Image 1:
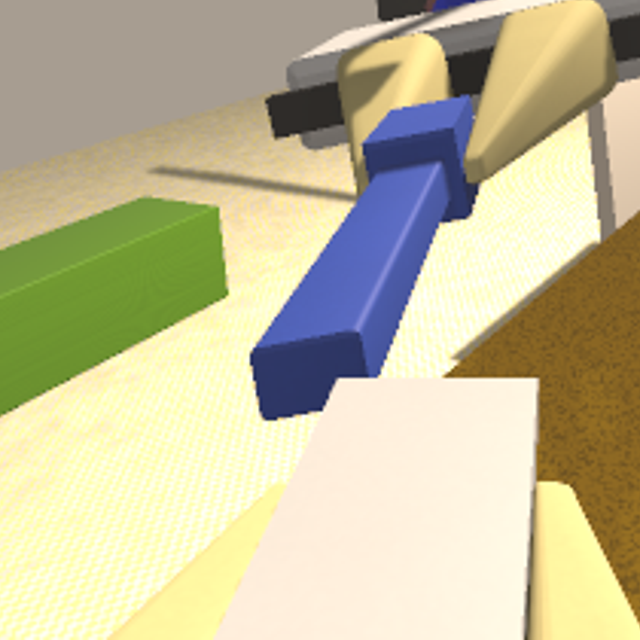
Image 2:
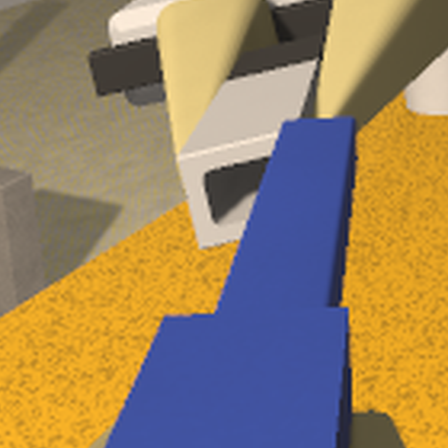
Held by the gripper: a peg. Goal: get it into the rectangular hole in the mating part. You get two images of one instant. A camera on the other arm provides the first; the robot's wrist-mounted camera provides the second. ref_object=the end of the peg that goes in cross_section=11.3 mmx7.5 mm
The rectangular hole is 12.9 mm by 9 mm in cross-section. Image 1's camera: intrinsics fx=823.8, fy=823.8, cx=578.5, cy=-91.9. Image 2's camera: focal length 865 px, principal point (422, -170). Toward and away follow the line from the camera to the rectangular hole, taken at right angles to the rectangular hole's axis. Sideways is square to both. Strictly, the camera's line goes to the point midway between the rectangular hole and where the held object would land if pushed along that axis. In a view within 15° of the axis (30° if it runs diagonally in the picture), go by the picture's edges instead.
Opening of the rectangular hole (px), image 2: (247, 190)
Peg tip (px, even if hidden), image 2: (320, 141)
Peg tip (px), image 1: (309, 378)
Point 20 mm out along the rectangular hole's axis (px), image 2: (221, 256)
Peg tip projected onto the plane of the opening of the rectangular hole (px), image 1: (300, 394)
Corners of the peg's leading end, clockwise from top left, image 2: (285, 121), (353, 118), (355, 160), (287, 164)
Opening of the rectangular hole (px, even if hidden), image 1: (438, 454)
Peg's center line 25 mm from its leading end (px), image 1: (369, 266)
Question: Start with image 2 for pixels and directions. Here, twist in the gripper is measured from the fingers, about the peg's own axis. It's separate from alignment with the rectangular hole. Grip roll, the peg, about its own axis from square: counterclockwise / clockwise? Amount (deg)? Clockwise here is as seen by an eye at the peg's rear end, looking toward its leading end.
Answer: 2 deg counterclockwise
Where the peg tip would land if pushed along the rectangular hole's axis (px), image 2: (321, 134)
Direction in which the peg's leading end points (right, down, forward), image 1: [0.01, 0.01, -1.00]
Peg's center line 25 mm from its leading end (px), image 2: (302, 219)
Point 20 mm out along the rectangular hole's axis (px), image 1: (464, 342)
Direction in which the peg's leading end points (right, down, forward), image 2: [-0.03, -0.03, 1.00]
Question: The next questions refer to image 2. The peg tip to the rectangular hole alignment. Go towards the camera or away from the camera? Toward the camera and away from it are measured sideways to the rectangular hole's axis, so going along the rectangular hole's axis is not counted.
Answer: Away
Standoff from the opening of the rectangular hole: 2.7 mm
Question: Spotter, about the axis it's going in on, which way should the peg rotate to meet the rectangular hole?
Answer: Counterclockwise
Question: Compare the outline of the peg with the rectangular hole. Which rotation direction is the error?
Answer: Clockwise
